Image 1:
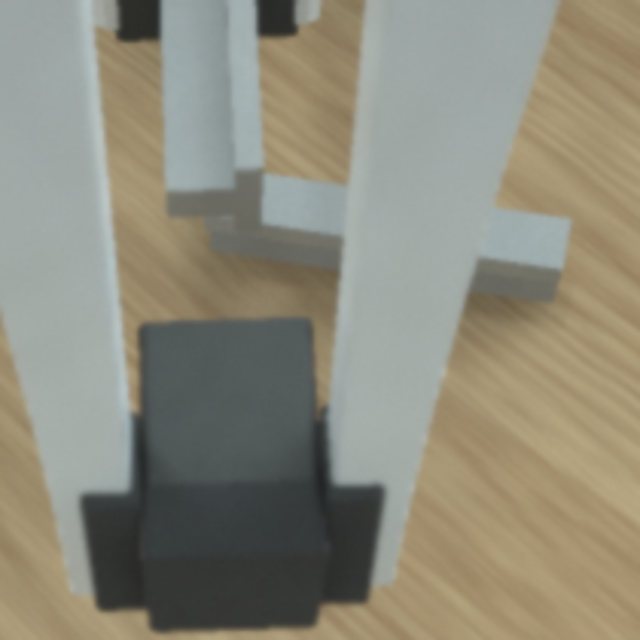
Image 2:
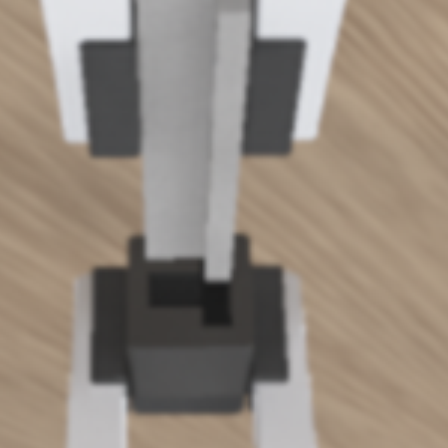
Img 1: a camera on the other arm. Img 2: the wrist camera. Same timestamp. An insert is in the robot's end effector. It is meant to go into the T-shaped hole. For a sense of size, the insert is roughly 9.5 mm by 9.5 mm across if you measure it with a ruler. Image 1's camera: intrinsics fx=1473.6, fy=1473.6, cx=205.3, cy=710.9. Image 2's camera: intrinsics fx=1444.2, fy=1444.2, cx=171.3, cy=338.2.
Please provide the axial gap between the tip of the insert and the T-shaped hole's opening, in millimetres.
17.7 mm
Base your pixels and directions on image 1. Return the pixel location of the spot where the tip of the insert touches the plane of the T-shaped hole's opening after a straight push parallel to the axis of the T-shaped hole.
[220, 355]
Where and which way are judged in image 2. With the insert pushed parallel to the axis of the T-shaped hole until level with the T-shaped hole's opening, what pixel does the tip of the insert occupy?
[186, 306]
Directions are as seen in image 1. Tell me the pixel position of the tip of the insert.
[214, 203]
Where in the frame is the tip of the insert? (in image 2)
[187, 241]
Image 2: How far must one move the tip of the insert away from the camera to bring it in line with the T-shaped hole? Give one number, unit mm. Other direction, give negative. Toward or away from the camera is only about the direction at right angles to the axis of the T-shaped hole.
2.4
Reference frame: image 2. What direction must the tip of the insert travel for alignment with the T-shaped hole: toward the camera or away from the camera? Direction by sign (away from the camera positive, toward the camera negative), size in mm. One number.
2.4
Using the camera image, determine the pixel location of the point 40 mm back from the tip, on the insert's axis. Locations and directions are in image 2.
[191, 37]
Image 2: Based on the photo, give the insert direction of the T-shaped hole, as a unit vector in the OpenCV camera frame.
[0.00, 0.40, 0.92]
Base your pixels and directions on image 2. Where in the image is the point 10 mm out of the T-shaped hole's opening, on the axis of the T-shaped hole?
[190, 253]
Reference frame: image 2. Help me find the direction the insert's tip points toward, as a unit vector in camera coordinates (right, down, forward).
[0.00, 0.40, 0.92]
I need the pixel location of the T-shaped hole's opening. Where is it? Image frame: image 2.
[189, 289]
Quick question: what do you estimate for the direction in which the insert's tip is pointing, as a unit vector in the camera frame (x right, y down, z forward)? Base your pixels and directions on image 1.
[0.03, 0.94, -0.35]
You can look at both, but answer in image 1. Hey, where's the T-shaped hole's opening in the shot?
[225, 369]
